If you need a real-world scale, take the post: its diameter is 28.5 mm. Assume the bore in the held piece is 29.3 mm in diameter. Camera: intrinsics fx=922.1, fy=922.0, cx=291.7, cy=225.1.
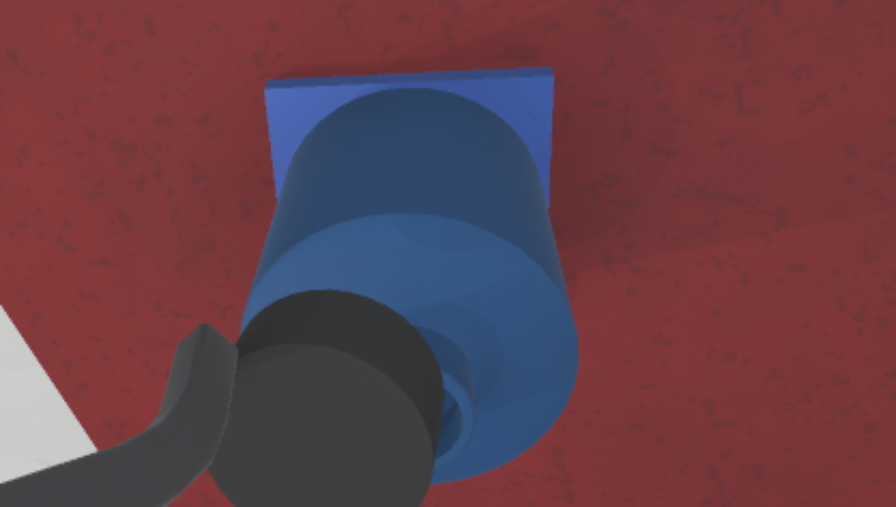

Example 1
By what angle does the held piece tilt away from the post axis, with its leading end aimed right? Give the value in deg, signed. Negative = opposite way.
7
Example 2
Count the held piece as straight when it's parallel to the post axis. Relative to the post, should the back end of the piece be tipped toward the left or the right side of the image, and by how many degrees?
Toward the right side, 7 degrees
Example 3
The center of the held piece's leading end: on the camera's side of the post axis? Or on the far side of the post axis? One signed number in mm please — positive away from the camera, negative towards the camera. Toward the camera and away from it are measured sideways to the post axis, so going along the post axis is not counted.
-31
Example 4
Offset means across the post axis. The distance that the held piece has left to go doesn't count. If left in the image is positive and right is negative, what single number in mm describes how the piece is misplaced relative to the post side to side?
+12 mm
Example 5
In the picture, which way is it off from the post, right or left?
left
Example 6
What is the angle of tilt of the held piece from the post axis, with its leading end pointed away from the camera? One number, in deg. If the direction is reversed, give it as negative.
6
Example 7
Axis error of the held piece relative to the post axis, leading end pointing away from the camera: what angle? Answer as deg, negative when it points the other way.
6
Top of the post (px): (402, 420)
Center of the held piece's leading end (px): (336, 385)
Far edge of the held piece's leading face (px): (329, 472)
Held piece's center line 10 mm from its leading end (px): (322, 422)
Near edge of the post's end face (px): (408, 365)
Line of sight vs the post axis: 41°
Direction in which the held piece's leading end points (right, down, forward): [0.24, -0.38, 0.89]
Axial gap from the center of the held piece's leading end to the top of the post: 29 mm
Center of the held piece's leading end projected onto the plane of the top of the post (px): (349, 284)
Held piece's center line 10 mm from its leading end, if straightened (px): (330, 429)
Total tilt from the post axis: 9°
